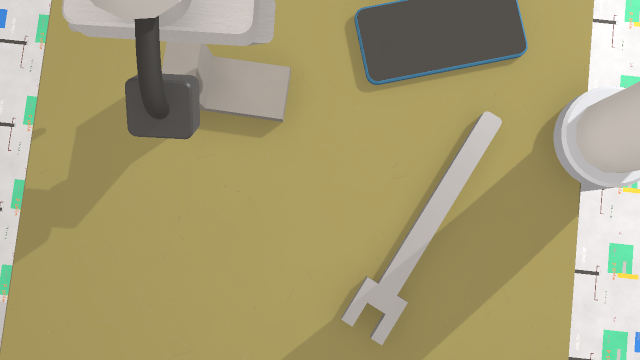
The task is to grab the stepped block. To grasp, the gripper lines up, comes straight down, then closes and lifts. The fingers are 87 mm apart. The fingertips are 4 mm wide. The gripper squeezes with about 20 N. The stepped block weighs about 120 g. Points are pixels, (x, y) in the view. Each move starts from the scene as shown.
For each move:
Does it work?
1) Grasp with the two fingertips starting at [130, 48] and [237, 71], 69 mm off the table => No.
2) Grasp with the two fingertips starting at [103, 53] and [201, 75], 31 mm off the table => No.
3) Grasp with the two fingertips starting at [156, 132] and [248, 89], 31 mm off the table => No.
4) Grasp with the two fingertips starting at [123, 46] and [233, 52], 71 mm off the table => No.
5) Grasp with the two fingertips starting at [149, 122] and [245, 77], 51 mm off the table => No.
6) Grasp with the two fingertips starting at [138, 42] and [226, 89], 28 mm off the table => Yes.
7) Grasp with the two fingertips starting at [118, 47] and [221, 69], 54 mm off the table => Yes.
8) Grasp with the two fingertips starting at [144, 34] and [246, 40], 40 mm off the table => No.
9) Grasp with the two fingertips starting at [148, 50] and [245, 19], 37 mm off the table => No.
